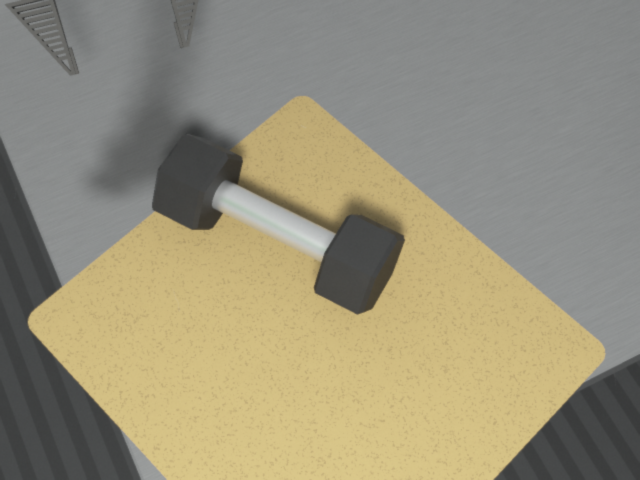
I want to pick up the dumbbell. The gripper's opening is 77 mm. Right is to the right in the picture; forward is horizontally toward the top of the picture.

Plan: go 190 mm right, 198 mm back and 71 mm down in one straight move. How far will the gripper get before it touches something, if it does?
About 103 mm
